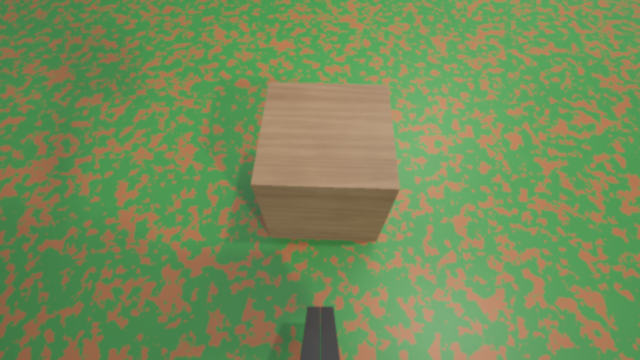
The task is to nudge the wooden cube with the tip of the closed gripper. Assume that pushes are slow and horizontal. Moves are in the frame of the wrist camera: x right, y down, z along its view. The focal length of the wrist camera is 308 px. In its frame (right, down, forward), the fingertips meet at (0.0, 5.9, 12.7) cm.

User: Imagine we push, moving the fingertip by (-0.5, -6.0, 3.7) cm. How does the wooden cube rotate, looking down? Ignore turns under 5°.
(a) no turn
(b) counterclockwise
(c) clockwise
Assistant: c

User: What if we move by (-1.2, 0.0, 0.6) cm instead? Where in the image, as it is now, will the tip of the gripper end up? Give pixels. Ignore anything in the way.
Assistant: (291, 315)

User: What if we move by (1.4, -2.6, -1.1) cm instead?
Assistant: (358, 267)
